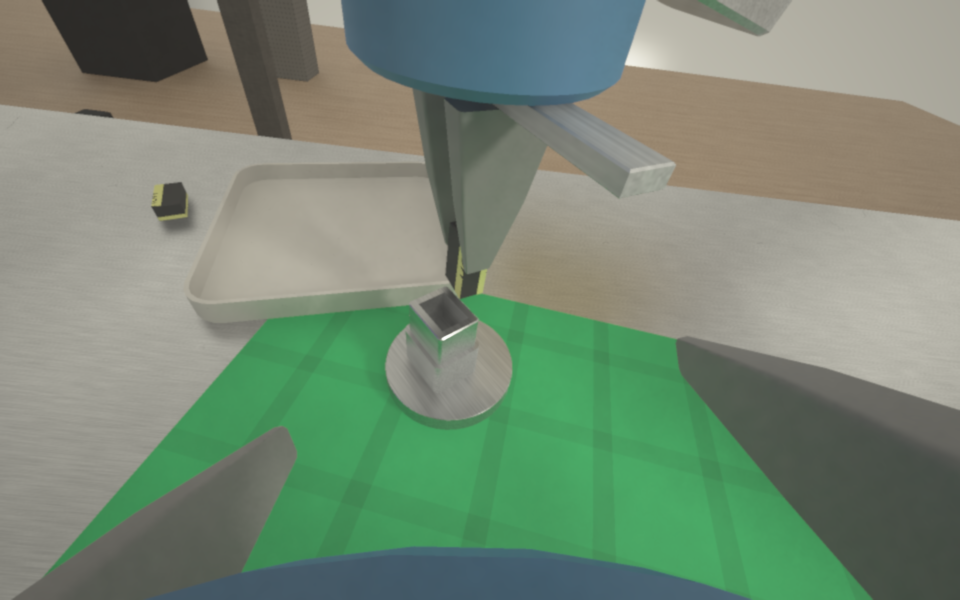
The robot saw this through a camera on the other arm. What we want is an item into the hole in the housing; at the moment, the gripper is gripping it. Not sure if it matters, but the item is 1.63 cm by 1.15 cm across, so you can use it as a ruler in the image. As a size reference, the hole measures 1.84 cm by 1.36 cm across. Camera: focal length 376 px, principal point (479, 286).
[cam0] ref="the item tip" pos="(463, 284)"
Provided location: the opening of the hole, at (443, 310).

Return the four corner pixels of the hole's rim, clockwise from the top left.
(418, 304), (444, 292), (468, 317), (442, 331)
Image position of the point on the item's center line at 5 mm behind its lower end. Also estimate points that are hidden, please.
(464, 276)
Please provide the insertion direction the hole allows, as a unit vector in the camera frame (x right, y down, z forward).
[-0.10, 0.72, 0.69]
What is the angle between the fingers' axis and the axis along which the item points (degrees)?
2 degrees
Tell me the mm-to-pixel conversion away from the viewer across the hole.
1.7
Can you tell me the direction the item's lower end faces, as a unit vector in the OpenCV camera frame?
[-0.13, 0.69, 0.71]
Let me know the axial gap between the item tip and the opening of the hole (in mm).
1.6 mm
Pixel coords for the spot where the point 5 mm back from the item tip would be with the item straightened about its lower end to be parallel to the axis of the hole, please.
(464, 276)
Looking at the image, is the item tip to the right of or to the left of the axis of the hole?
Right
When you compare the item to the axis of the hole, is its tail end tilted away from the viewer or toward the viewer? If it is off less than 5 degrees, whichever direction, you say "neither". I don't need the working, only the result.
neither
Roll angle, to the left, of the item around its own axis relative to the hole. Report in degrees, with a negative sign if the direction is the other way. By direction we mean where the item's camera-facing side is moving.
11
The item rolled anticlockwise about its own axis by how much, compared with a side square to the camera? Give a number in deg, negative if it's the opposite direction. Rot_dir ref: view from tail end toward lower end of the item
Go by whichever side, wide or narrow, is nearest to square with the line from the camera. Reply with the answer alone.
31
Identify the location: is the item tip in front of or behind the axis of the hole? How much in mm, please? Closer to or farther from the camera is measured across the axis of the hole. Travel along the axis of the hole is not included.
Behind, 15.9 mm
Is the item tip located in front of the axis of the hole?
No
